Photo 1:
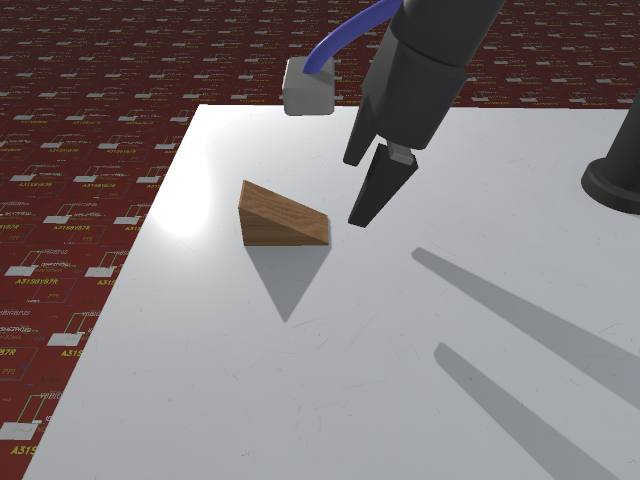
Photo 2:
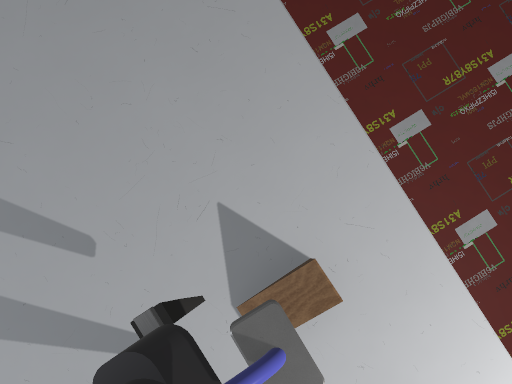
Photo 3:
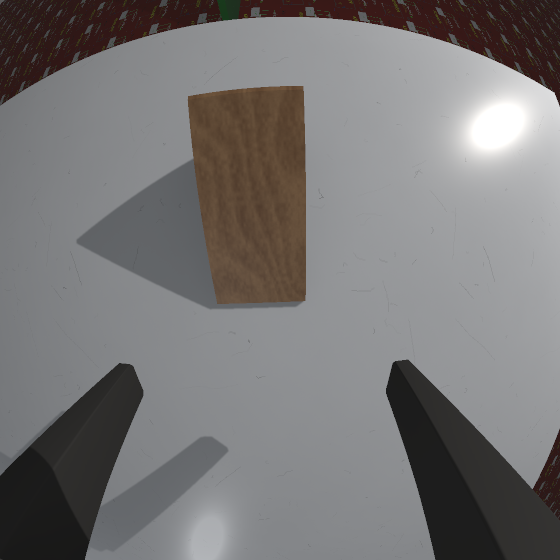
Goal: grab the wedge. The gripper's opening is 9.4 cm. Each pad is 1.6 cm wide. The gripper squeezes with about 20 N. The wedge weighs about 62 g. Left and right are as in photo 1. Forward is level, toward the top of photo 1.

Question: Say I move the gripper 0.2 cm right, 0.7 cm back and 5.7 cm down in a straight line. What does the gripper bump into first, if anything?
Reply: The table
